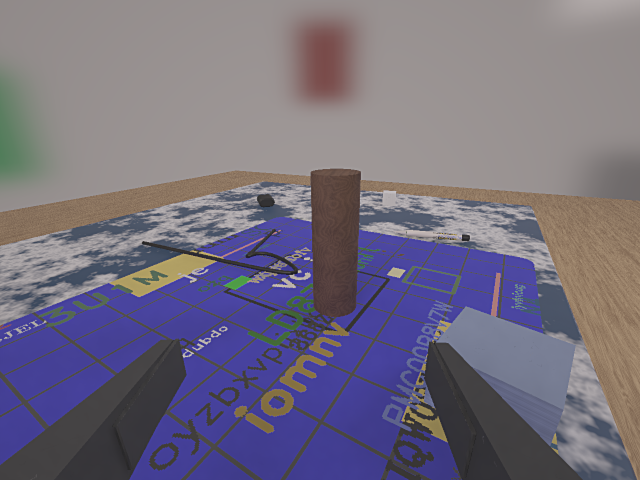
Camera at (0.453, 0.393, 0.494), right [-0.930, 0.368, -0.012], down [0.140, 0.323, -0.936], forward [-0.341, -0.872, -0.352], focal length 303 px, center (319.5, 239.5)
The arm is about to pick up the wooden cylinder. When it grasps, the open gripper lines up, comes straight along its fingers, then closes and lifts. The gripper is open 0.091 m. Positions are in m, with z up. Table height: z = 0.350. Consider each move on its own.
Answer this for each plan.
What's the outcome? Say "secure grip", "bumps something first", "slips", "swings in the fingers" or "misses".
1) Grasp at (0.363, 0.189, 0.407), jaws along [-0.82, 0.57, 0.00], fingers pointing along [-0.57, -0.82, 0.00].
secure grip
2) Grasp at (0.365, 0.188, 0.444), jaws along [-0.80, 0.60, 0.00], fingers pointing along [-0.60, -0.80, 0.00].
secure grip
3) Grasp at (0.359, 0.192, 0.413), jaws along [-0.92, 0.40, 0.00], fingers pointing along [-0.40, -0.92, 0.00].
secure grip
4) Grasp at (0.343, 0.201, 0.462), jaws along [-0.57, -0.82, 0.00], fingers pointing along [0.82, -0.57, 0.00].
misses
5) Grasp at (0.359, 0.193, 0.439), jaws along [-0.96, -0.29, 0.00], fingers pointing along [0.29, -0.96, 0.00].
secure grip
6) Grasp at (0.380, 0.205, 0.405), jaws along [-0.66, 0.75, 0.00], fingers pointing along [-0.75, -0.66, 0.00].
misses
